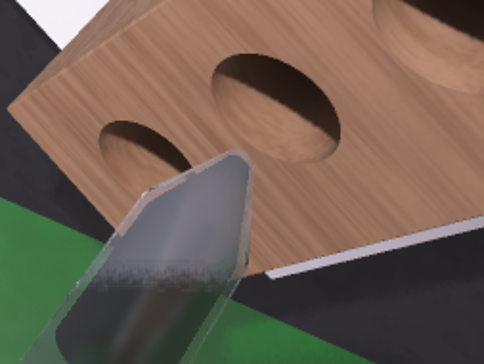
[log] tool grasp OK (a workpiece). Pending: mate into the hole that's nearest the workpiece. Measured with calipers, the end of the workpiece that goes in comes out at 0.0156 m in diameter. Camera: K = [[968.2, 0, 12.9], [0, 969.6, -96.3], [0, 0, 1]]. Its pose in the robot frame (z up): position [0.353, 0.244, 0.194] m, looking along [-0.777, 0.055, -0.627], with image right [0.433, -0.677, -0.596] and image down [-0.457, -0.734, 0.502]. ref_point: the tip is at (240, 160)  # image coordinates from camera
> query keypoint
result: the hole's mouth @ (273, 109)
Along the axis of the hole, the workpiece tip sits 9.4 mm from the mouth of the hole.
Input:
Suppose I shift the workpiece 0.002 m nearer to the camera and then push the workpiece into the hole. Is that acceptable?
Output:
Yes. It's already straight, so go ahead.
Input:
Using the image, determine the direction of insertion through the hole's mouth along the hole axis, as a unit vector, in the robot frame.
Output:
[0.00, 0.00, -1.00]
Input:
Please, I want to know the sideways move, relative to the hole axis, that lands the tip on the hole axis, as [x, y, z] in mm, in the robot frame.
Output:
[1.5, 0.7, 0.0]
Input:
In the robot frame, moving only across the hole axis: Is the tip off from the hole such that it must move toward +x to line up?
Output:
yes
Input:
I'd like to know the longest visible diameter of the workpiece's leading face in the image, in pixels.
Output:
30
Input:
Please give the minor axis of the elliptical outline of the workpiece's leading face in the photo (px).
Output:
17
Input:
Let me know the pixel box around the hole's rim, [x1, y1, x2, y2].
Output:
[211, 53, 340, 163]
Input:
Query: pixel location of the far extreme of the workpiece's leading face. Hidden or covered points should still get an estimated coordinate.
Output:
(236, 167)
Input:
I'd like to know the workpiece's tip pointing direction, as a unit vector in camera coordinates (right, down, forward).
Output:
[0.59, -0.50, 0.63]
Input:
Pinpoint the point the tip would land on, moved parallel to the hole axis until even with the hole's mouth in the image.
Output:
(270, 116)
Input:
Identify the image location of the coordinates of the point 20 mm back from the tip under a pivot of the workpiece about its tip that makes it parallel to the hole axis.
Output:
(168, 268)
